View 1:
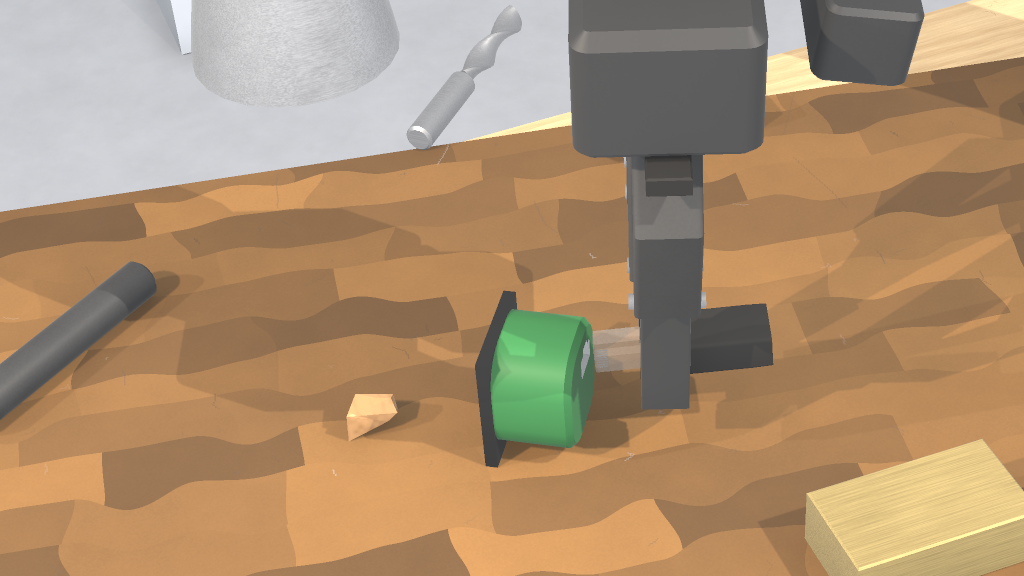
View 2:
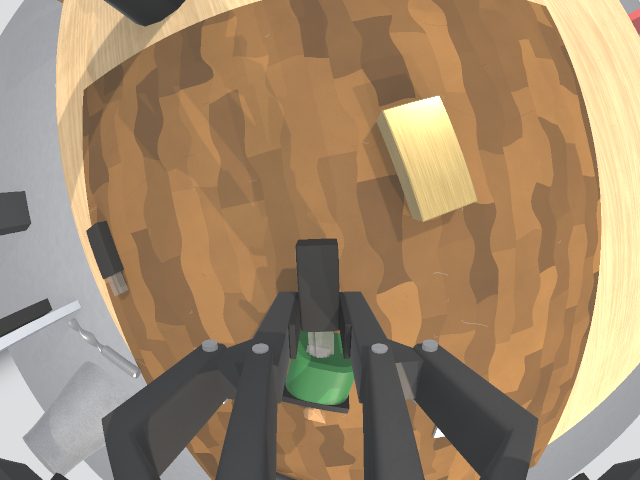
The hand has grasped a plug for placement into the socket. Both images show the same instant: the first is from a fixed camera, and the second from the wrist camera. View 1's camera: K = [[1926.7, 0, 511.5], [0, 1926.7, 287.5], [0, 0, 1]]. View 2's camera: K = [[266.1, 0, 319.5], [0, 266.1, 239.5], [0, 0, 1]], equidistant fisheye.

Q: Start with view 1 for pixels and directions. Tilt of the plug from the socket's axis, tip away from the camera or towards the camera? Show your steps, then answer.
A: If it were straight, the plug would be seen about 80° from end-on
It's seen about 88° from end-on
Its back end leans 88 - 80 = 8° away from the camera, so its tip points towards the camera
=> towards

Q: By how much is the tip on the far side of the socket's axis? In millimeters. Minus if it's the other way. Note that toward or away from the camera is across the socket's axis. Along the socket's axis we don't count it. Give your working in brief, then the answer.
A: View 1: tip at (594, 351), socket at (585, 358)
View 2: tip at (321, 351), socket at (318, 350)
Let g be the gap along the axis, d the offset away from view 1's camera, and s the offset downward in view 1
s ≈ -2.5 mm
In view 1 it looks 2.4 mm out along the axis: 0.98 g + 0.19 d = 2.4
In view 2 it looks 1.5 mm across the axis (right is positive): -0.78 d + 0.62 s = 1.5
Solving: g = 3.2 mm, d = -3.9 mm
=> -3.9
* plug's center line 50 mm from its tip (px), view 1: (756, 335)
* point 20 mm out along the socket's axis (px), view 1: (648, 366)
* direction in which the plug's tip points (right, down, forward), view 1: [-0.99, 0.10, 0.07]
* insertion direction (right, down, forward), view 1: [-0.97, -0.10, 0.23]
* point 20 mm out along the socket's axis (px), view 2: (327, 316)
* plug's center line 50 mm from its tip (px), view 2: (317, 251)
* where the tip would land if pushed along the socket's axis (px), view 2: (320, 356)
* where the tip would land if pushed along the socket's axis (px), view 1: (584, 350)
